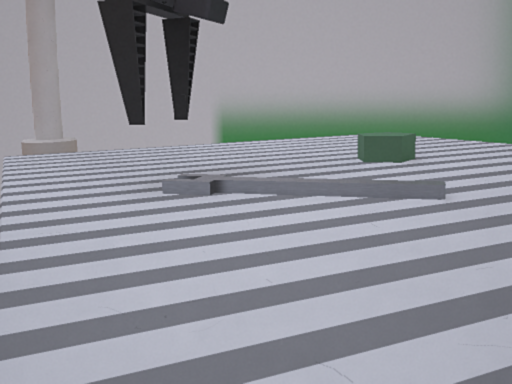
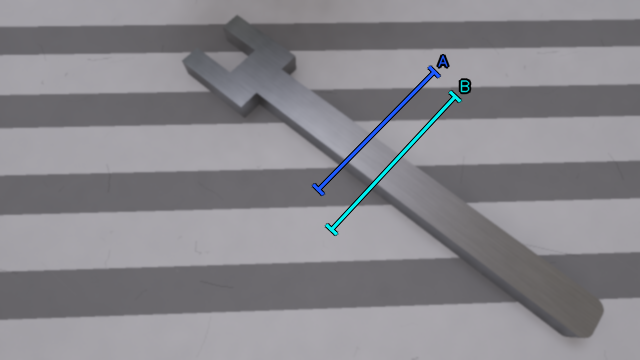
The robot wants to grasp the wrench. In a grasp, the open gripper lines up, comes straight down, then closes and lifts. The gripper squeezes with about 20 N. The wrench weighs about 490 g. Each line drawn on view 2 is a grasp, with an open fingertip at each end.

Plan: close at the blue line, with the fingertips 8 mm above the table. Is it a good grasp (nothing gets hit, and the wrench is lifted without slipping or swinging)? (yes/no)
yes
